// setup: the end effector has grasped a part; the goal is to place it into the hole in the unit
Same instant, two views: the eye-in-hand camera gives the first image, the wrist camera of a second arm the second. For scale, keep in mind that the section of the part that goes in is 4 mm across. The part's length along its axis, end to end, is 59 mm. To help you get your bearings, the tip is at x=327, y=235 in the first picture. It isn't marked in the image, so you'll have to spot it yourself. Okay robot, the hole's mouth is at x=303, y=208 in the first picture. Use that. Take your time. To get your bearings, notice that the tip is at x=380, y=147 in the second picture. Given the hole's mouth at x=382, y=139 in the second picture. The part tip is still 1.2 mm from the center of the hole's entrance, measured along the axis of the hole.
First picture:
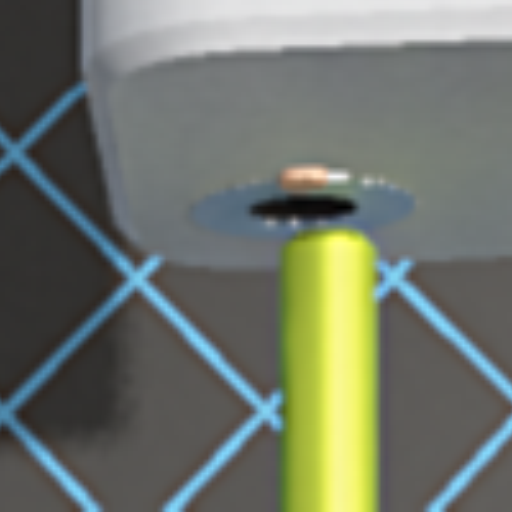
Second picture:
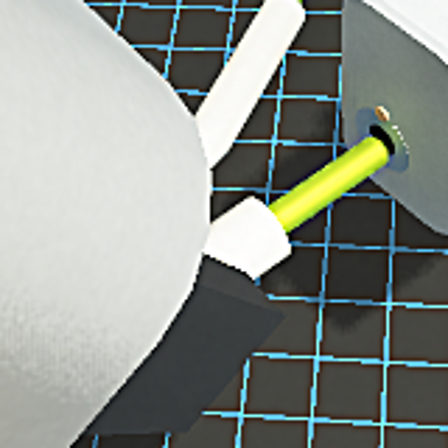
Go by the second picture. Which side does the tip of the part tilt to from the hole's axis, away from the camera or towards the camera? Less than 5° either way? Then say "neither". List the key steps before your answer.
If it were straight, the part would be seen about 63° from end-on
It's seen about 66° from end-on
Its tail end leans 66 - 63 = 3° away from the camera, so its tip points towards the camera
Answer: neither
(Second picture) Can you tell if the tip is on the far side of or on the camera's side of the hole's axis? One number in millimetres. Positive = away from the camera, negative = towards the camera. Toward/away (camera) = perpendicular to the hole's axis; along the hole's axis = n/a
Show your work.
The second picture: tip at x=380, y=147, hole at x=382, y=139
The first picture: tip at x=327, y=235, hole at x=303, y=208
Let g be the gap along the axis, d the offset away from the second picture's camera, and s the offset downward in the second picture
s ≈ 0.7 mm
In the second picture it looks 0.8 mm out along the axis: 0.89 g + 0.45 d = 0.8
In the first picture it looks 1.0 mm across the axis (right is positive): -0.5 d + 0.87 s = 1.0
Solving: g = 1.3 mm, d = -0.8 mm
Answer: -0.8
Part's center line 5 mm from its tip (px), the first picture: x=327, y=358
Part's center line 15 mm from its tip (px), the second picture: x=287, y=213
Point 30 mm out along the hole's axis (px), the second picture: x=197, y=277
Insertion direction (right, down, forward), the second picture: [0.75, -0.52, 0.41]
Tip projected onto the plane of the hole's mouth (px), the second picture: x=387, y=142
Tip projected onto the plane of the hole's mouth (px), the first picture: x=326, y=205
